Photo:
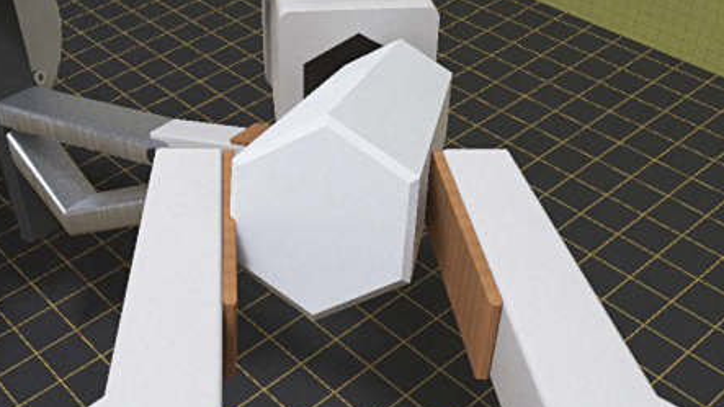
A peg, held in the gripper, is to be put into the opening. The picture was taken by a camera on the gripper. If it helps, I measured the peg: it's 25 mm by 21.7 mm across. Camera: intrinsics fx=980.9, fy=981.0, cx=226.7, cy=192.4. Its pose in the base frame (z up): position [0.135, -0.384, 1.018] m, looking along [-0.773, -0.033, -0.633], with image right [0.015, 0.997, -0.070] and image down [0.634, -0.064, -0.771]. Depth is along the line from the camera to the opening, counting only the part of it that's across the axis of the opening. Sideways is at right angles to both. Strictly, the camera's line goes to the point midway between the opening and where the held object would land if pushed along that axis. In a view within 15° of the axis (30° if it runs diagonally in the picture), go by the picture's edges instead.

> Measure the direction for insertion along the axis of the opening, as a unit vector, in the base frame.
[-0.99, 0.00, -0.16]

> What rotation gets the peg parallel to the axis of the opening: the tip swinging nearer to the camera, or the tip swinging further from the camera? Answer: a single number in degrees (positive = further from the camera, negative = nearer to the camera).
-20

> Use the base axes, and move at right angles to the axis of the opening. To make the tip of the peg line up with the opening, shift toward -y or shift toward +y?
-y

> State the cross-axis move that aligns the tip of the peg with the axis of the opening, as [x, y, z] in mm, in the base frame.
[0.0, -7.5, 0.1]

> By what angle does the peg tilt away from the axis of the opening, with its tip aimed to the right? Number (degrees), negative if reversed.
9

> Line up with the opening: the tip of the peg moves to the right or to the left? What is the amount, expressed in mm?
Left, 7.2 mm

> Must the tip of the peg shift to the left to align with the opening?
Yes
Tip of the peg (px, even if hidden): [395, 99]
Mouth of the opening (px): [356, 90]
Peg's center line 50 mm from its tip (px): [366, 145]
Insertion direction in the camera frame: [0.00, -0.50, 0.86]
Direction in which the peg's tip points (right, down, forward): [0.25, -0.24, 0.94]
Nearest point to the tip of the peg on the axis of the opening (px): [359, 101]
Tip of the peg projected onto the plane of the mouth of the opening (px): [392, 88]
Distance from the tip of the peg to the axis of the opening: 7.5 mm
